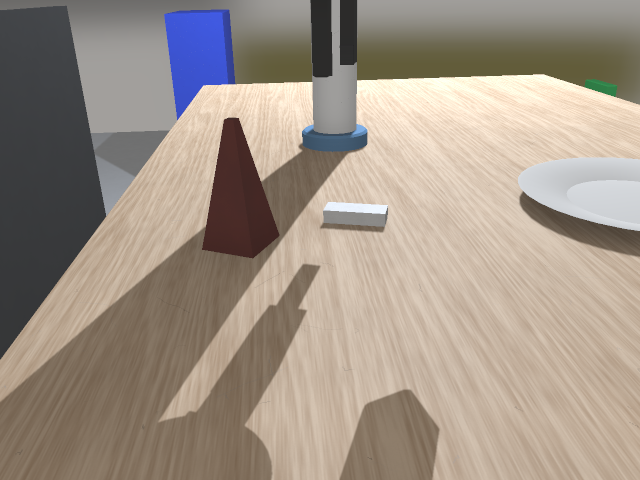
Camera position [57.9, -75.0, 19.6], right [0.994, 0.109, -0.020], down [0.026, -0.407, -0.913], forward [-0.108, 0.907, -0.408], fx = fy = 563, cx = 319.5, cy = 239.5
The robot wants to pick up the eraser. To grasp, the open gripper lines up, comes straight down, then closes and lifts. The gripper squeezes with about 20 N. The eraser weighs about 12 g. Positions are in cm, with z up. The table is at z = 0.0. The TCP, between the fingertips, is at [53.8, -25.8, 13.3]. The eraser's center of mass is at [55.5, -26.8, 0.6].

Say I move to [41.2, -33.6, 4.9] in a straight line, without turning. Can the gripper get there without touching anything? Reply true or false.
false
